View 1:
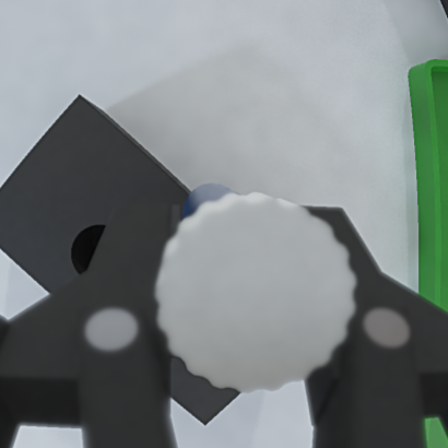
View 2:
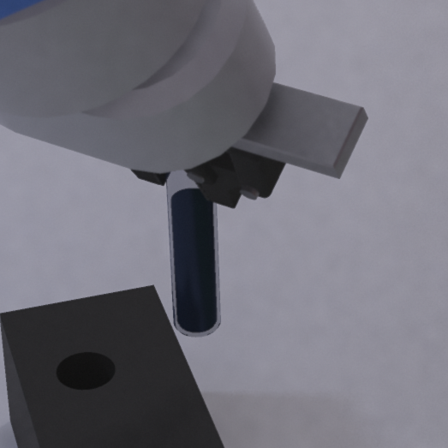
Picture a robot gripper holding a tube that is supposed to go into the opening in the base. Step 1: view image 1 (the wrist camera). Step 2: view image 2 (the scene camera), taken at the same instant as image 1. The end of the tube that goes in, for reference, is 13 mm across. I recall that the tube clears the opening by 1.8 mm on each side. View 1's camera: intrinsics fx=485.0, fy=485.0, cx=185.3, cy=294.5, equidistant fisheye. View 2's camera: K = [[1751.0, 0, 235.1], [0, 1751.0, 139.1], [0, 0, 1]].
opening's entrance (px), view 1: (100, 254)
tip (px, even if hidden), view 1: (211, 211)
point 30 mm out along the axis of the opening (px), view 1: (78, 280)
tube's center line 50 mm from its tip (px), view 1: (231, 249)
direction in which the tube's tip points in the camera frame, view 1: [0.00, -0.27, 0.96]
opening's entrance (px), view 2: (85, 370)
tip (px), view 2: (197, 324)
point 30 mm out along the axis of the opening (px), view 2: (79, 284)
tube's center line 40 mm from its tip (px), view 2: (191, 202)
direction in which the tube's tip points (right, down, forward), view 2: [0.02, 0.85, 0.52]
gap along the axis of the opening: 18.4 mm
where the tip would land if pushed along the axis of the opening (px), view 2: (198, 376)
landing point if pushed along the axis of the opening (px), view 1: (207, 204)
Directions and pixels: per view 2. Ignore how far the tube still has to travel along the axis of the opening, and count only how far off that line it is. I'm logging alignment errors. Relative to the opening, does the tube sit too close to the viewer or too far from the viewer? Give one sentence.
It sits too close to the viewer.
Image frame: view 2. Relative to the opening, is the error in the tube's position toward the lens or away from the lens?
Toward the lens
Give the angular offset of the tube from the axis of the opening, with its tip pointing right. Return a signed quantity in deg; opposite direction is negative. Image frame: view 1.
1
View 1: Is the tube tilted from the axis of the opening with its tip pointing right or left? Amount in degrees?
right, 1°
